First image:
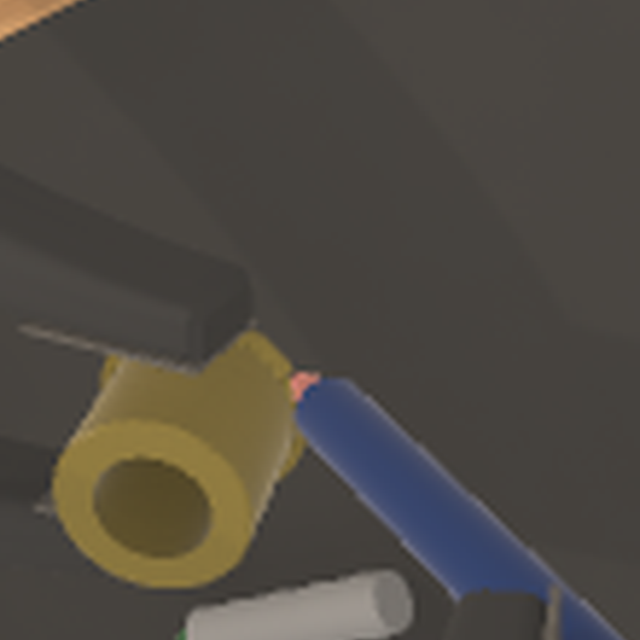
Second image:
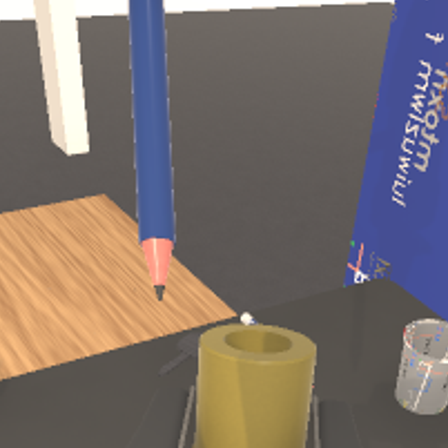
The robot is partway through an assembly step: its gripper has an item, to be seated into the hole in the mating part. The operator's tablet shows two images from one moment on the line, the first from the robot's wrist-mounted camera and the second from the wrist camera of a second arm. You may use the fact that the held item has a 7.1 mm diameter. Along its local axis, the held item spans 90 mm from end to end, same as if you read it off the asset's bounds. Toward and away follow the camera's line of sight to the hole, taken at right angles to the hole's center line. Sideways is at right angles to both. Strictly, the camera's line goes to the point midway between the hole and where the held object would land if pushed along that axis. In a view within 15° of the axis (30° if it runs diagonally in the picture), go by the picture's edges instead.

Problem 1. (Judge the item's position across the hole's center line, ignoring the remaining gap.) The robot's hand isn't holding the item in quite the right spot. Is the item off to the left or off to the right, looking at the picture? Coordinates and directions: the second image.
It's off to the left.
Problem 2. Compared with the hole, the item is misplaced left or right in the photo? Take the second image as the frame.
Left
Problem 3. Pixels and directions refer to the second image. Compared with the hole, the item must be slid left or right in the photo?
Right
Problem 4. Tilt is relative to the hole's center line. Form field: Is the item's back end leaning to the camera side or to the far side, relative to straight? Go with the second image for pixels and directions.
The back end leans 30° to the far side.
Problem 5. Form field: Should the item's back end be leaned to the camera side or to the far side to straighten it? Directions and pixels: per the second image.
The back end should be leaned 30° to the camera side.
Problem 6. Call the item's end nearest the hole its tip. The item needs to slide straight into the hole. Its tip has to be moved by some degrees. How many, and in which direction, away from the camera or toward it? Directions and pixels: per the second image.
30 degrees, away from the camera.
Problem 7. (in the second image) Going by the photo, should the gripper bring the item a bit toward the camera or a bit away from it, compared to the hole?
A bit toward the camera, 16.0 mm.
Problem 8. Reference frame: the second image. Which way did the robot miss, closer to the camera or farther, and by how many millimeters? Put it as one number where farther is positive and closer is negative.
+16.0 mm
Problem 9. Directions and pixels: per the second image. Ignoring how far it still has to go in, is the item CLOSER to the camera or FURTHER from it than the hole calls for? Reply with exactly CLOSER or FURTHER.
FURTHER
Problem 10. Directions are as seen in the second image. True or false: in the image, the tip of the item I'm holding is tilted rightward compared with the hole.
True
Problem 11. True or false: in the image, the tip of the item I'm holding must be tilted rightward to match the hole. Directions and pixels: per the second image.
False
